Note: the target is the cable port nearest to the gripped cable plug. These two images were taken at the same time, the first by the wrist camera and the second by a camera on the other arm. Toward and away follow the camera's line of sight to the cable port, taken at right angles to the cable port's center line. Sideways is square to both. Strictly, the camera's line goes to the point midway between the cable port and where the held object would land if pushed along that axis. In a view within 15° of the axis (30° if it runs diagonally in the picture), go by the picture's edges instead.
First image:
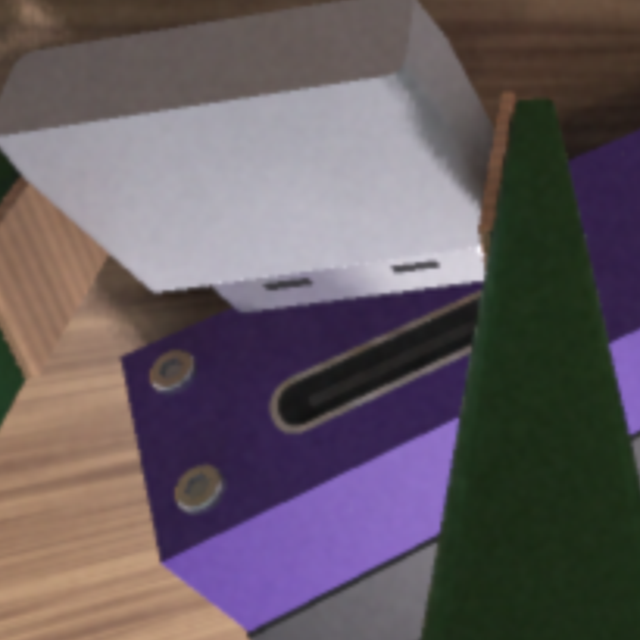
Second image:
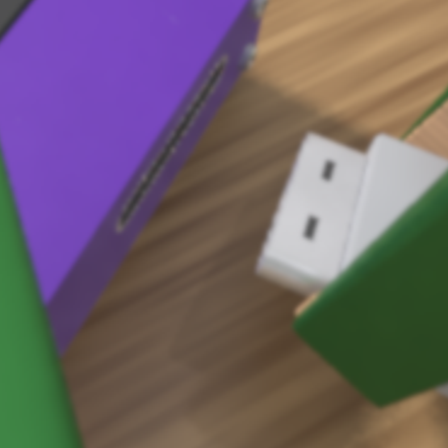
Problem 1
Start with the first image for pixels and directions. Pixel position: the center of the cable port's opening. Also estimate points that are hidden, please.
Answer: [410, 351]
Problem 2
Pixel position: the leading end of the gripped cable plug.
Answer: [372, 276]
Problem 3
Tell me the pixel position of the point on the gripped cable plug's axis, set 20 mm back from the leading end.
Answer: [287, 170]
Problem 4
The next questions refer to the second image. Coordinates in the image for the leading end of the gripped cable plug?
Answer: [283, 197]
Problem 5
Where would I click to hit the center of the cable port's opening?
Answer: [174, 139]
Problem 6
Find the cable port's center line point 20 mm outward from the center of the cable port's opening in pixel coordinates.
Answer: [299, 205]
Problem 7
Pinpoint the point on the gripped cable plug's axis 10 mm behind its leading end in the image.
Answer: [351, 226]
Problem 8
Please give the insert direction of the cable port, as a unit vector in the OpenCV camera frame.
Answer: [-0.84, -0.43, 0.33]
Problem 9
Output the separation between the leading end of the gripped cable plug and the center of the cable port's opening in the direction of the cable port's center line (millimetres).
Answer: 18
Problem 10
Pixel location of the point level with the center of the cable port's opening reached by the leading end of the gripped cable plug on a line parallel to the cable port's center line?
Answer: [174, 139]
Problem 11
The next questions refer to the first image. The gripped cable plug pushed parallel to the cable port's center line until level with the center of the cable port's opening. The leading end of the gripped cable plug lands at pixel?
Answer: [410, 351]
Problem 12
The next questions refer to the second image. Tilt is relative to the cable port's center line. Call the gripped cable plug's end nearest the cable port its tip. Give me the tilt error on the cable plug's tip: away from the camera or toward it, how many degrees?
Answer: Toward the camera, 6°
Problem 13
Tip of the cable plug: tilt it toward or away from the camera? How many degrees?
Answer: Away, 6°
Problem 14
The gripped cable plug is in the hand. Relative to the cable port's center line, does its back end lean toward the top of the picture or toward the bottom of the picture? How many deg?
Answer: 5 degrees up
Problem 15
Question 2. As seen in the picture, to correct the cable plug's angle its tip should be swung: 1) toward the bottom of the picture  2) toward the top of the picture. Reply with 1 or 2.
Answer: 2
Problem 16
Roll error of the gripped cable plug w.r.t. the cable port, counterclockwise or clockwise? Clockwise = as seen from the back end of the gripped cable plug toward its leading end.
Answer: clockwise
